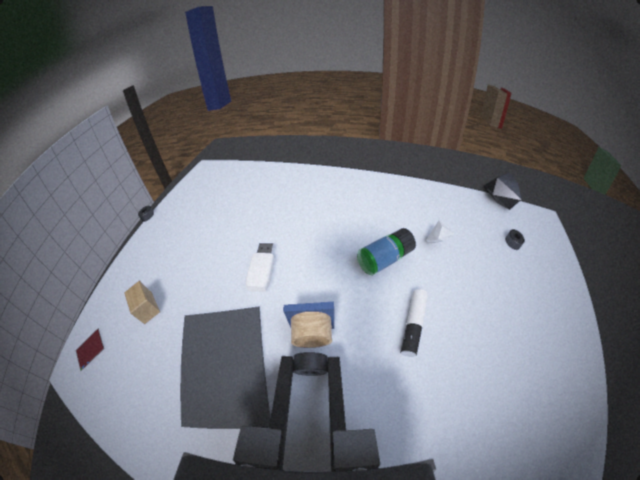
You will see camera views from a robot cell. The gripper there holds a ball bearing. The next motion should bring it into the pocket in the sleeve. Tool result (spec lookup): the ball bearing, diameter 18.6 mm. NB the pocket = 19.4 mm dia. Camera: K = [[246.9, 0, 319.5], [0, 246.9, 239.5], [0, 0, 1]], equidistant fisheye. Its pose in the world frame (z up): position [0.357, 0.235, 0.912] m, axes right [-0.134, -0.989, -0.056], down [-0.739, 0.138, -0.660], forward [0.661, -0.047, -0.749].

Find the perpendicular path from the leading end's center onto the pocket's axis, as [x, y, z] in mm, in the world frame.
[-0.1, -1.1, 1.9]

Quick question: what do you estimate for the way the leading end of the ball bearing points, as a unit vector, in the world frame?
[0.99, -0.13, -0.03]

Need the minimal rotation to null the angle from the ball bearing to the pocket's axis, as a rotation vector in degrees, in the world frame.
[0, -2, 3]

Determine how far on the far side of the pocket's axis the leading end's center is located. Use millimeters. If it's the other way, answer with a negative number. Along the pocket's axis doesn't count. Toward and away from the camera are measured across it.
2.0

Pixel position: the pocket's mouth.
x=311, y=342

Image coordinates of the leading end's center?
x=310, y=356

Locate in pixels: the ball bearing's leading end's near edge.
x=310, y=351

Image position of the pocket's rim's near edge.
x=311, y=336

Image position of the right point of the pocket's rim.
x=329, y=341

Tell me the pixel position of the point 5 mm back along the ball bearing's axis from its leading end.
x=310, y=365

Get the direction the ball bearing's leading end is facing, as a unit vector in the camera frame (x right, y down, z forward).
[0.00, -0.73, 0.68]

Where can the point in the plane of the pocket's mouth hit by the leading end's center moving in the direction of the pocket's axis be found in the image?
x=310, y=343

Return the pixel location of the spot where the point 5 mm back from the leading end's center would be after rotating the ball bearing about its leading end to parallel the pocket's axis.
x=310, y=365

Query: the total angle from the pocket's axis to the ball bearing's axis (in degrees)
3

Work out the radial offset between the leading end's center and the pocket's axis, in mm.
2.2
